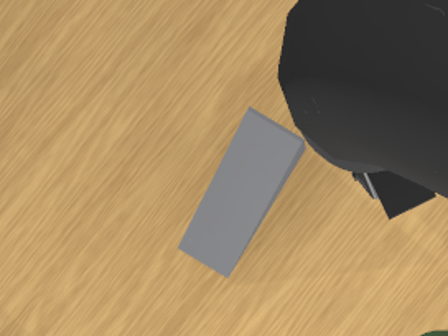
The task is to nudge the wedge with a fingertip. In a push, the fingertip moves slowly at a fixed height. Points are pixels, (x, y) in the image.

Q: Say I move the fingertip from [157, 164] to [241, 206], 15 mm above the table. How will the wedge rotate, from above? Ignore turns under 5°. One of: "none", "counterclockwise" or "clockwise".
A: counterclockwise
